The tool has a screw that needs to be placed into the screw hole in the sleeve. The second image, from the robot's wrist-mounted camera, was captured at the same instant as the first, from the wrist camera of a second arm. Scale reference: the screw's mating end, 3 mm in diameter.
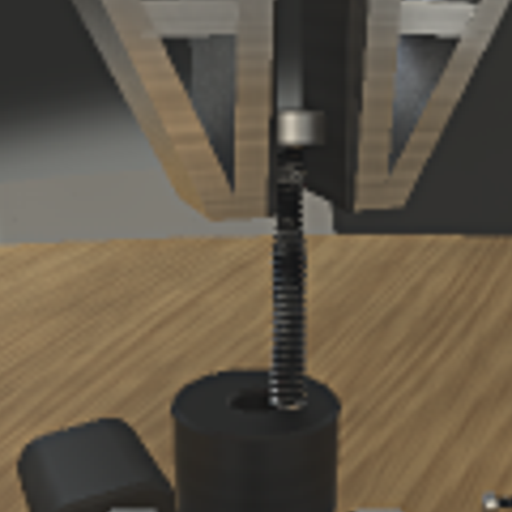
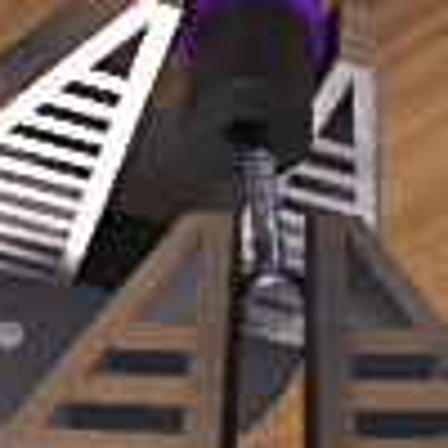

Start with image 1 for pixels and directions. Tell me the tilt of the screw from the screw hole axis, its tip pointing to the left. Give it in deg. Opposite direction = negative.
-1

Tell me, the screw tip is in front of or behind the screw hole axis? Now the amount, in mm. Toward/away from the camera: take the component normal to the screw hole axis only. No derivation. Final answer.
In front, 2 mm

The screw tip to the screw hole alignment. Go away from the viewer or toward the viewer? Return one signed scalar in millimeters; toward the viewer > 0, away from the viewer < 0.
-2

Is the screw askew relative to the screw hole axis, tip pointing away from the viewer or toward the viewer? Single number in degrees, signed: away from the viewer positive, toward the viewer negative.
-12
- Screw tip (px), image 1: (288, 404)
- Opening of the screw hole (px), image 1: (256, 399)
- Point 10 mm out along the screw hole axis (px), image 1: (256, 285)
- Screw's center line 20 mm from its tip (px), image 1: (289, 157)
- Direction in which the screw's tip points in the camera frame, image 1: [0.01, 0.96, 0.29]
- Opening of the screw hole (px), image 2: (246, 135)
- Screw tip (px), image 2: (261, 163)
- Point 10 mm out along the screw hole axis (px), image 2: (242, 203)
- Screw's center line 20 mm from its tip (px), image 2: (271, 279)
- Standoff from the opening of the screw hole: 1 mm
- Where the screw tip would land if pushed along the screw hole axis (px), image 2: (262, 159)
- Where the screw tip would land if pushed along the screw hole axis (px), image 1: (288, 411)

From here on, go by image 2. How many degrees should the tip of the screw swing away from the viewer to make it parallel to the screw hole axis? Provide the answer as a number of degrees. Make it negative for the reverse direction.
-11

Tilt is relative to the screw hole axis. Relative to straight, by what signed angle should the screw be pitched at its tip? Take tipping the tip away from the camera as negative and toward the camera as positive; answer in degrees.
+11°

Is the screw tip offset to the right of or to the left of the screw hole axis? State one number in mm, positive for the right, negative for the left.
2

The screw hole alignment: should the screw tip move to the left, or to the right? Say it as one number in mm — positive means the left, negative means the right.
2
